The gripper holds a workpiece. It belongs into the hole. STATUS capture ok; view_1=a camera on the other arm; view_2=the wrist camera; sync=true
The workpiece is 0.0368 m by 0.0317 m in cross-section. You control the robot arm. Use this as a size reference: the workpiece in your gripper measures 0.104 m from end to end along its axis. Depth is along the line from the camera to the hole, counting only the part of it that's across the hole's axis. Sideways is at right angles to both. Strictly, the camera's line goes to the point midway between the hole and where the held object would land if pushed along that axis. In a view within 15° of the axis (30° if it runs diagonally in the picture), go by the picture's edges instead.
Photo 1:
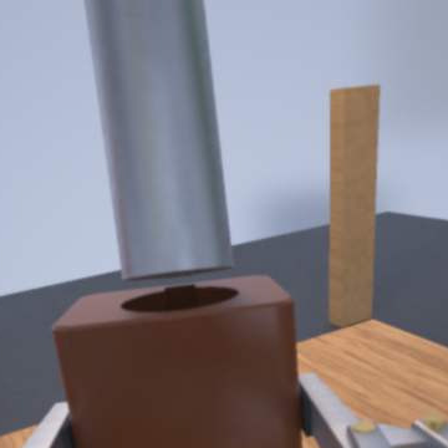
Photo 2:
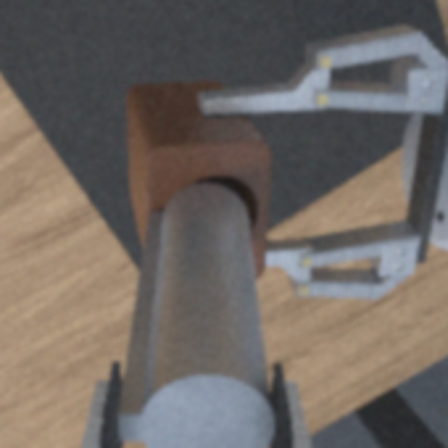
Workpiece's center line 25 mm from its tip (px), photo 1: (167, 183)
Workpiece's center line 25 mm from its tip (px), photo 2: (205, 257)
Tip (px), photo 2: (205, 222)
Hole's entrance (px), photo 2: (216, 215)
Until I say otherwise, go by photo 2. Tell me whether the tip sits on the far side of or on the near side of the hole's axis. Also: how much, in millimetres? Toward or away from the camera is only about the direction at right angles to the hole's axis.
2 mm to the near side
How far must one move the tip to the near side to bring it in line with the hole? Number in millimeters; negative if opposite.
-2
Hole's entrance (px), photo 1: (179, 298)
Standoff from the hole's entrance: 6 mm
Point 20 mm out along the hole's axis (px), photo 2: (227, 240)
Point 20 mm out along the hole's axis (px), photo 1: (170, 224)
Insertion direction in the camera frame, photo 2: [-0.19, -0.45, 0.87]
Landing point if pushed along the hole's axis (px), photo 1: (181, 294)
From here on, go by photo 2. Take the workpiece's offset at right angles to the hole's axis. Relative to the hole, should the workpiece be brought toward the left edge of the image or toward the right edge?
It should be brought toward the right edge.
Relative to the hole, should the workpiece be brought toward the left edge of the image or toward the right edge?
It should be brought toward the right edge.
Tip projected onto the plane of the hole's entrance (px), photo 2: (202, 215)
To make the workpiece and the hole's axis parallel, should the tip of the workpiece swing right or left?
Left
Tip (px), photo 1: (178, 274)
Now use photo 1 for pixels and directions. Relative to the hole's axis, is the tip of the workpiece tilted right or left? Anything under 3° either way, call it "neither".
neither
